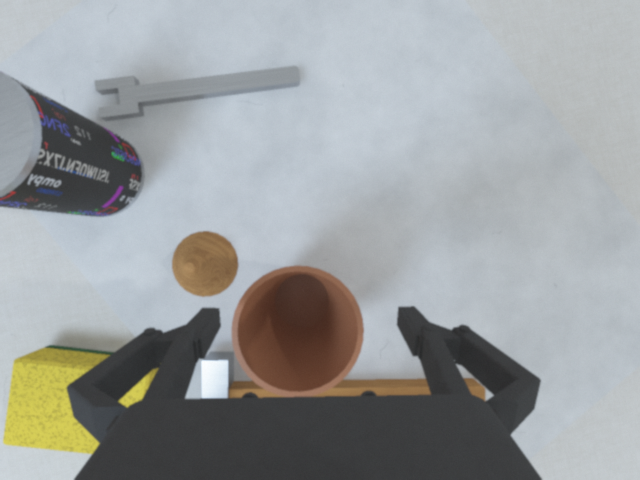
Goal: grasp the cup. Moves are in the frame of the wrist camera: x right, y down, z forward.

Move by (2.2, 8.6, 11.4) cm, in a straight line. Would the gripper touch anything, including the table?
Yes

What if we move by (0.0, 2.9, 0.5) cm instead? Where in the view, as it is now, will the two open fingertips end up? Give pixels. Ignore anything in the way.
(223, 368) and (394, 366)

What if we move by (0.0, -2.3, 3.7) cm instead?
(238, 265) and (383, 265)

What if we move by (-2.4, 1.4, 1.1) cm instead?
(184, 337) and (350, 335)

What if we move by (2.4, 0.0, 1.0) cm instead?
(270, 312) and (436, 311)
